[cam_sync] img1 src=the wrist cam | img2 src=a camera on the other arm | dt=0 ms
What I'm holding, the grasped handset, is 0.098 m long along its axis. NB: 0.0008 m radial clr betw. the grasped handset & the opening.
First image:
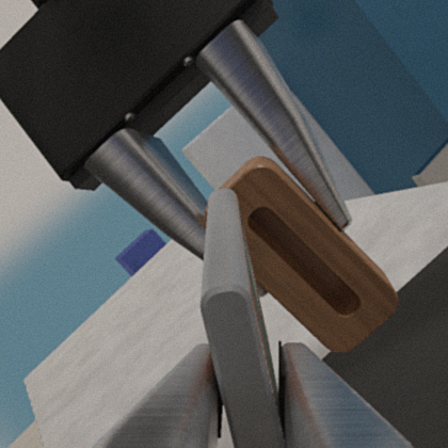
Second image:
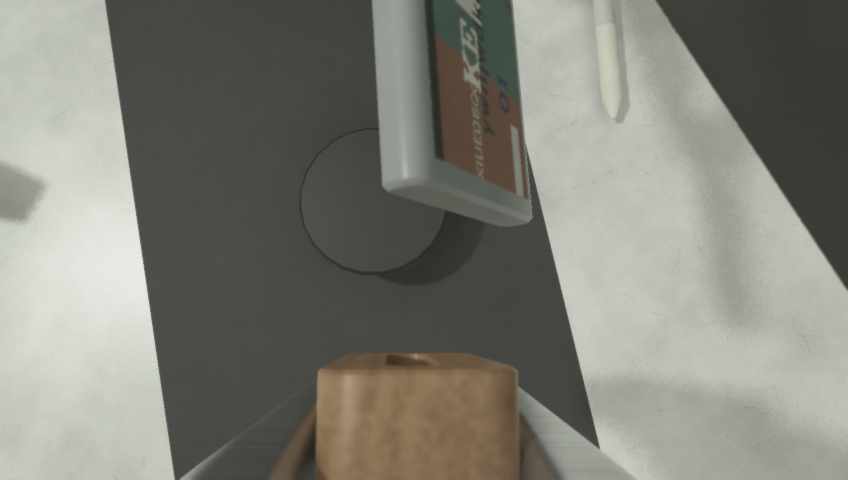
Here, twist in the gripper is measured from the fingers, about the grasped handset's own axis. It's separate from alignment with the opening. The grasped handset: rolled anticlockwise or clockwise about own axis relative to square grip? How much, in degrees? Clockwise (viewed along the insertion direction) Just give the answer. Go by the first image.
Anticlockwise, 12°

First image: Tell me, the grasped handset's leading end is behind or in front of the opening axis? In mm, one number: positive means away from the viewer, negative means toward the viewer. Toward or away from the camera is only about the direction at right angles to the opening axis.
-11.9

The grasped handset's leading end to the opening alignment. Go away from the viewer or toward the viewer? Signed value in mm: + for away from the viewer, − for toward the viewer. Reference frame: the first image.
11.9

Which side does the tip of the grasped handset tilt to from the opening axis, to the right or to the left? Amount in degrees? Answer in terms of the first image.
Left, 3°

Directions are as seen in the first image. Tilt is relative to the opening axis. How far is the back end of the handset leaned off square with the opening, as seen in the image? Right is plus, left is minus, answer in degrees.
3°

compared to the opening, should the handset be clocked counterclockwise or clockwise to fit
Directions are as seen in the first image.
counterclockwise

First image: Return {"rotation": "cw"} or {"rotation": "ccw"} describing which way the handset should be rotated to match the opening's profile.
{"rotation": "ccw"}

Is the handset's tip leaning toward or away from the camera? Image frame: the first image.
It's leaning away from the camera.
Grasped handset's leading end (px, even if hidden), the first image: (238, 268)
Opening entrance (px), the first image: (305, 263)
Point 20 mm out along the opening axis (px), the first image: (310, 281)
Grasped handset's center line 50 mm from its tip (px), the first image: (244, 326)
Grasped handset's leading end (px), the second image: (470, 209)
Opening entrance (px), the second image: (409, 358)
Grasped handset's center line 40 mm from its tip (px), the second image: (456, 26)
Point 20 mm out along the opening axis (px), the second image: (409, 274)
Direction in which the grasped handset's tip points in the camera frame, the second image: [0.06, 0.99, -0.14]
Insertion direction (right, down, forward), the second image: [0.00, 0.99, -0.14]
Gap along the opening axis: 31.0 mm
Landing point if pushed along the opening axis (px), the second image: (472, 364)
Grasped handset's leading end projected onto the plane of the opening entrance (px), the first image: (239, 240)
